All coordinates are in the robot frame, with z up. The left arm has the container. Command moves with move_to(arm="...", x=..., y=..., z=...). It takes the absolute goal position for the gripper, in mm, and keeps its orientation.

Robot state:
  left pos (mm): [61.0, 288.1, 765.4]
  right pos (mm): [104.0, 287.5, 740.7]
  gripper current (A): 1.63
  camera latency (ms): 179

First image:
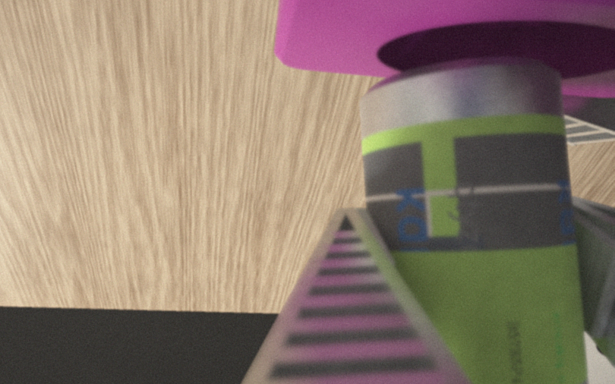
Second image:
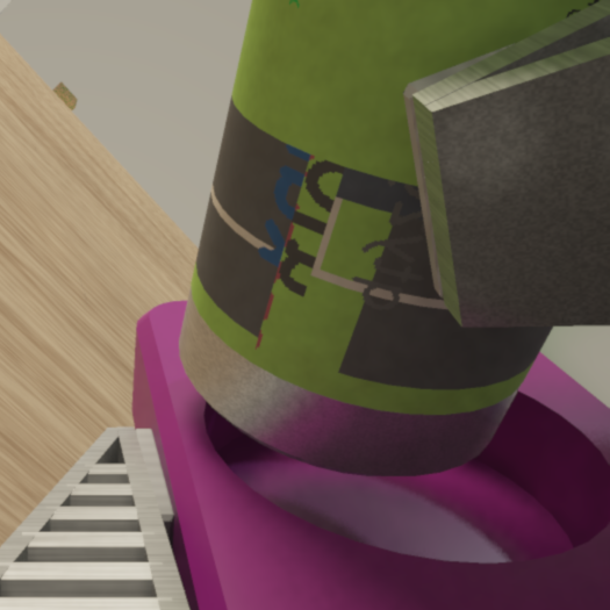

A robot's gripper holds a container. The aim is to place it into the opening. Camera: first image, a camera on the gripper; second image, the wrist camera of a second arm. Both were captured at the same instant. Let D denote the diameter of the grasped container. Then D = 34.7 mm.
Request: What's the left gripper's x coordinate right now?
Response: 61.0
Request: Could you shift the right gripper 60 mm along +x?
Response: move_to(arm="right", x=164.0, y=287.5, z=740.7)
